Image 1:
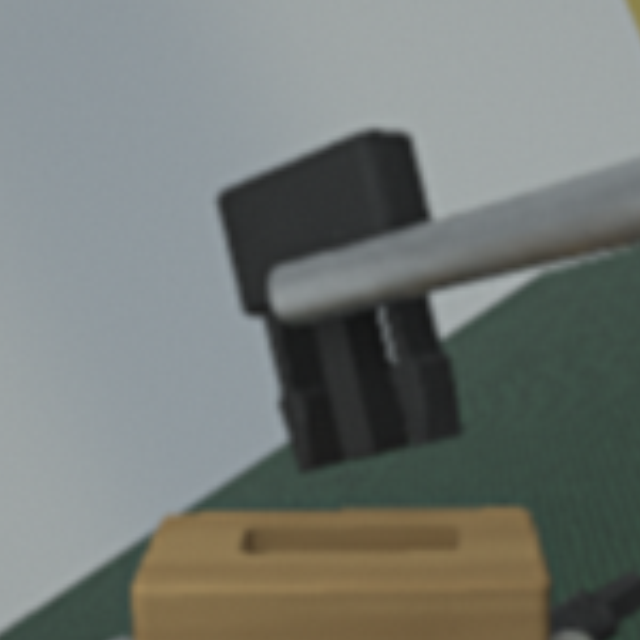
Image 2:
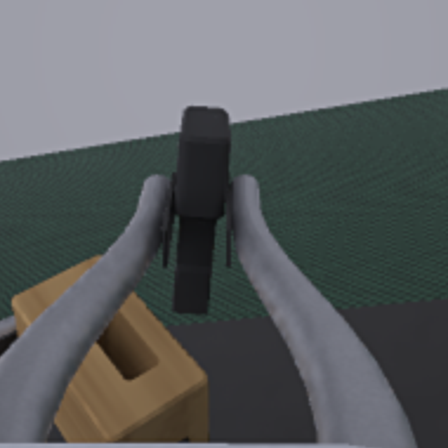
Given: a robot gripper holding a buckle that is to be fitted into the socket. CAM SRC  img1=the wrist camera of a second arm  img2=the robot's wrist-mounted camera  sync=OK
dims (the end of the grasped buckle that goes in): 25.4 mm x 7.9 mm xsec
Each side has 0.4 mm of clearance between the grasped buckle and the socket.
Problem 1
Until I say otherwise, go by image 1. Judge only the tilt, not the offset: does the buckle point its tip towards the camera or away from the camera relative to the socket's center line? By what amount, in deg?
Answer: Towards, 17°

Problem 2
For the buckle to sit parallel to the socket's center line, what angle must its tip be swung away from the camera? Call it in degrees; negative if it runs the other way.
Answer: 17
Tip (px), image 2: (190, 289)
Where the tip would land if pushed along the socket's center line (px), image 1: (380, 486)
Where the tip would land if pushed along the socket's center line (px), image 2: (191, 303)

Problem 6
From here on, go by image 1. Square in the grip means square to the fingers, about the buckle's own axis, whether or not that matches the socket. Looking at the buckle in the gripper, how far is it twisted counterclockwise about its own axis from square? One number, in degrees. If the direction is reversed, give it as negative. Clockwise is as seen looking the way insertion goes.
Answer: 1
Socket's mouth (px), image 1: (350, 538)

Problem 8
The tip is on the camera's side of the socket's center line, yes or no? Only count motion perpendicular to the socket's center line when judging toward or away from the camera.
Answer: No

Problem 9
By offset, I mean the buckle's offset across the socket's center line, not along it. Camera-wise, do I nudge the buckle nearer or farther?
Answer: nearer
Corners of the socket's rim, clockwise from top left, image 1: (244, 527), (458, 524), (461, 550), (237, 554)

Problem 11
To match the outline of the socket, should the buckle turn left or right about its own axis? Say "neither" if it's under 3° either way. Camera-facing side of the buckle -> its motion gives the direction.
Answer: Right
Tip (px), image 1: (379, 455)
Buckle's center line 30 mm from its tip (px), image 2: (202, 163)
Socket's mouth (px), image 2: (113, 333)
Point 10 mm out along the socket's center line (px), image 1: (348, 459)
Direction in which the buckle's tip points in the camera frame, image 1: [0.23, 0.97, -0.04]
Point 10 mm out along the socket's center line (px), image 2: (110, 301)
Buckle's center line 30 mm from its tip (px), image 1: (326, 234)

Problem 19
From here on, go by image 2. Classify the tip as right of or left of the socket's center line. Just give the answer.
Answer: Right

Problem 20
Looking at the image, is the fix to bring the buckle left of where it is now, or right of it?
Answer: The fix is to bring it left.
